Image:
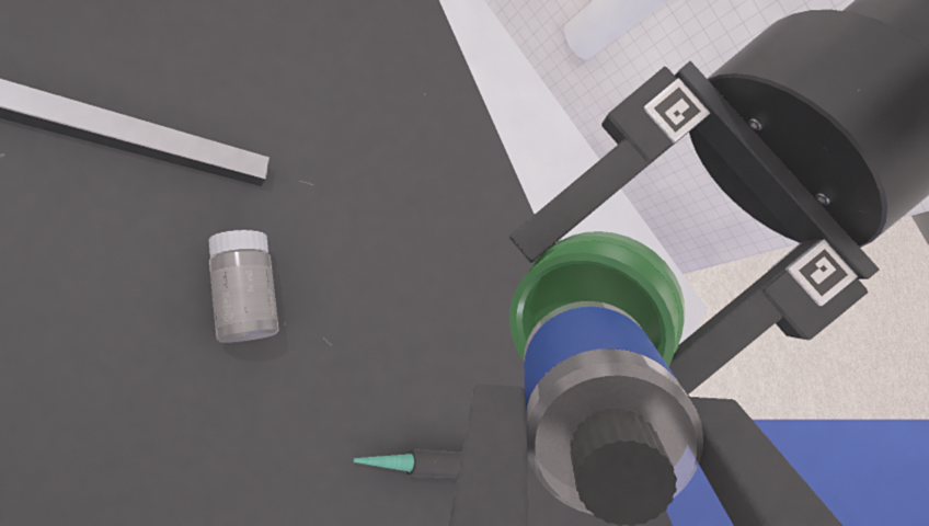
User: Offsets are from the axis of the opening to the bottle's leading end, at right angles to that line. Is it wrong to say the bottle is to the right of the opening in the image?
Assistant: No

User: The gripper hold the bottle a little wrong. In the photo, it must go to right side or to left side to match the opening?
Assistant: Left side

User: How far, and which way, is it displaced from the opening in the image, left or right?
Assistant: 3.9 mm right

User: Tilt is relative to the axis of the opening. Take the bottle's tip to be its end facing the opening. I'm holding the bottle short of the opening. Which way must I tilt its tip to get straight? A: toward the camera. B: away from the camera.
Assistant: A

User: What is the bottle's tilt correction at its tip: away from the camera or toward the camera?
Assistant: The tip needs 13° toward the camera.

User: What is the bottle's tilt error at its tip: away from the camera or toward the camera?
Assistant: The tip is off by 13° away from the camera.

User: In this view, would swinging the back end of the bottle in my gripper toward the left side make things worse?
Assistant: No
